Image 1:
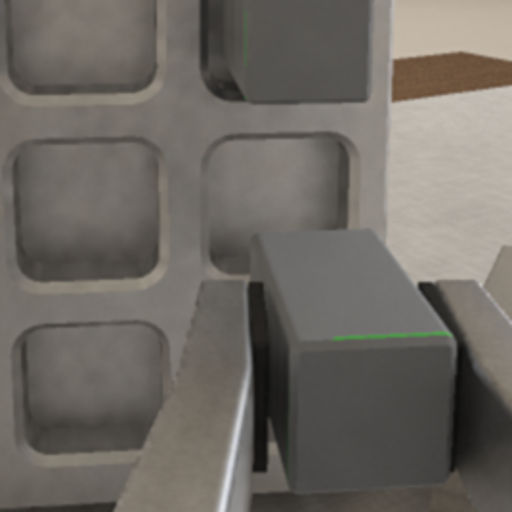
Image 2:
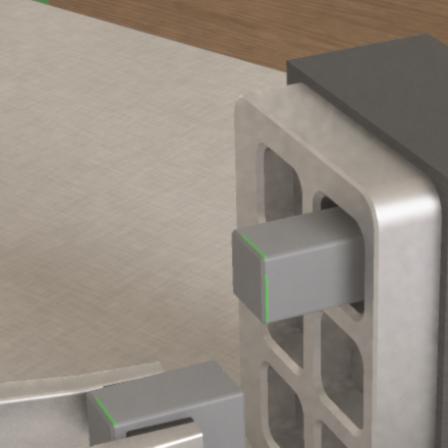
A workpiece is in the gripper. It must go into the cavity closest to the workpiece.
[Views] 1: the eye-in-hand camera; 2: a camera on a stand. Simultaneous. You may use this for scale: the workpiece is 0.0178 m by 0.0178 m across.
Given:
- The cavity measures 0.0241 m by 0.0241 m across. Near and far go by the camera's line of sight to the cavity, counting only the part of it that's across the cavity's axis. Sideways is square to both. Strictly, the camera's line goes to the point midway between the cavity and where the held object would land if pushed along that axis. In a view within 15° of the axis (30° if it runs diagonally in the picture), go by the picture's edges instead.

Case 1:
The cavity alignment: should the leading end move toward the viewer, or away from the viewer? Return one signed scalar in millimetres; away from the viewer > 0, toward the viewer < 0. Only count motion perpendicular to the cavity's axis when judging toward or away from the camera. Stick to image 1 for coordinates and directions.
-1.6

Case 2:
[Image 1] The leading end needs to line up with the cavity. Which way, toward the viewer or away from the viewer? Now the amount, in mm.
1.6 mm toward

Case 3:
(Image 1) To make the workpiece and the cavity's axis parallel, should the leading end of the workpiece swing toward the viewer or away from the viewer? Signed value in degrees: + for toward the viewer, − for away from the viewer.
0

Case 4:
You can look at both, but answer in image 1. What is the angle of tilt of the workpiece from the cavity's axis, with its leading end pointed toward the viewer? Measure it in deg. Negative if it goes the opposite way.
0

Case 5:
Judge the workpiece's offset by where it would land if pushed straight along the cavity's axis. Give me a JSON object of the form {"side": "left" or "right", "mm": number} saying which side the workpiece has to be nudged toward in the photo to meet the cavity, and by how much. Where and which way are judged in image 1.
{"side": "right", "mm": 0.8}

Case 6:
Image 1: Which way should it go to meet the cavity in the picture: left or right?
Right
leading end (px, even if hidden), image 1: (312, 288)
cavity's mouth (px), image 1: (280, 210)
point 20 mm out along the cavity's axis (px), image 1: (301, 253)
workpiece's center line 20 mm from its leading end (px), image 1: (344, 356)
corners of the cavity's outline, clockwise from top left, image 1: (209, 143), (352, 139), (348, 274), (209, 279)
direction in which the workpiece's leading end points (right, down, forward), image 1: [-0.09, -0.20, 0.98]
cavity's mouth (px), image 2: (337, 372)
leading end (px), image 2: (231, 405)
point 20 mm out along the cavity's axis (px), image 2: (264, 391)
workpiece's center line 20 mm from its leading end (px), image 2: (155, 425)
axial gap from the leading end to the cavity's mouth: 28.9 mm
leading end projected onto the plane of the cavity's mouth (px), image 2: (337, 378)
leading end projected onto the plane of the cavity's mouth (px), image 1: (280, 219)
